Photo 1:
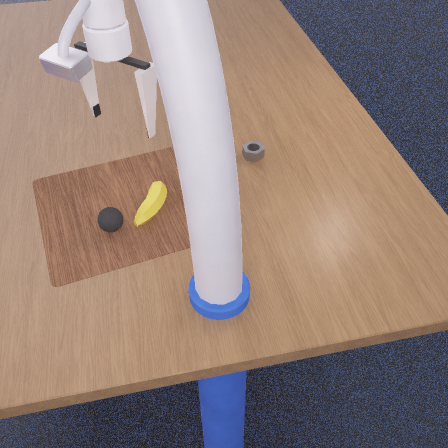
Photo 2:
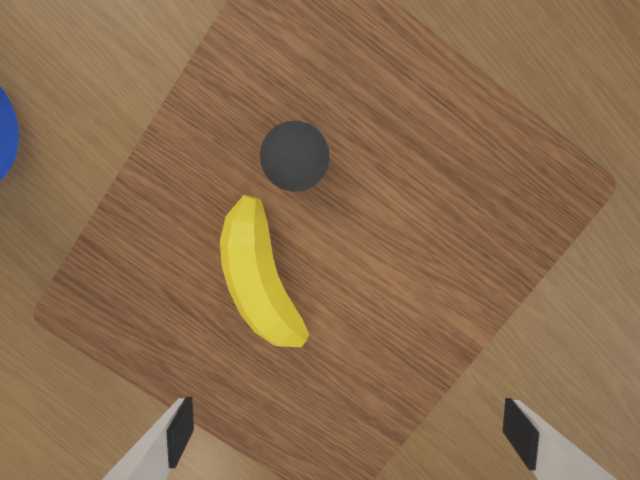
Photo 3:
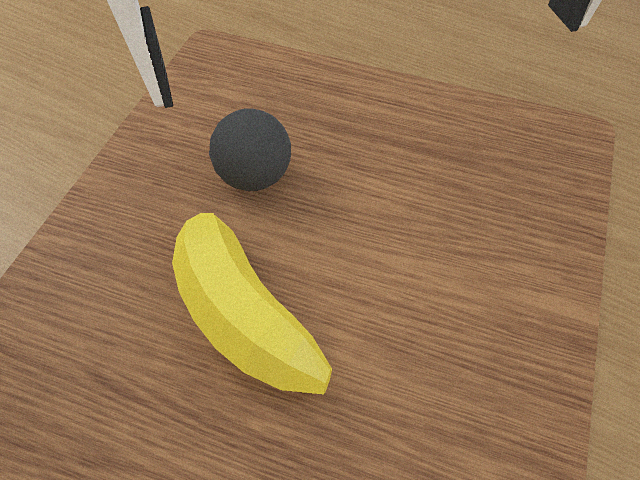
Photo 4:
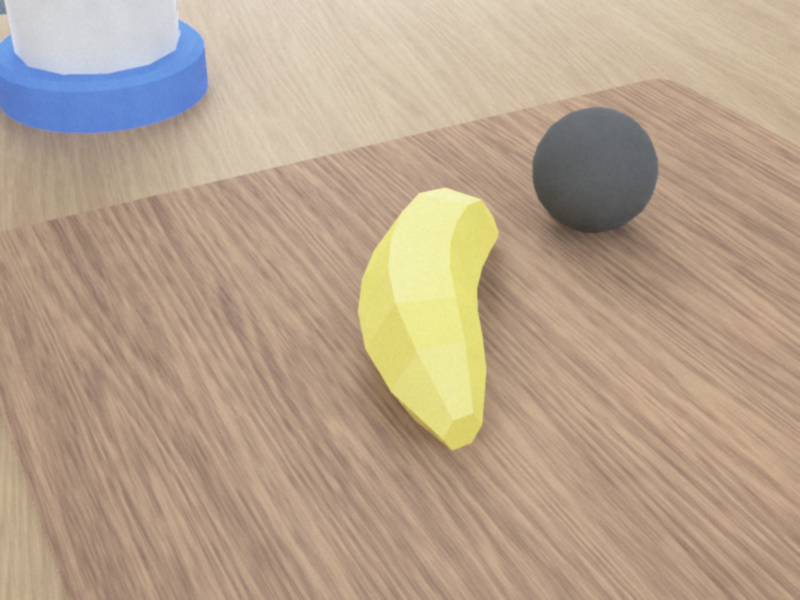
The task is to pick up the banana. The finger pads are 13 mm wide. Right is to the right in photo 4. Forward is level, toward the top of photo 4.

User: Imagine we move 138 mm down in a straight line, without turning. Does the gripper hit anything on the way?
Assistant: Yes
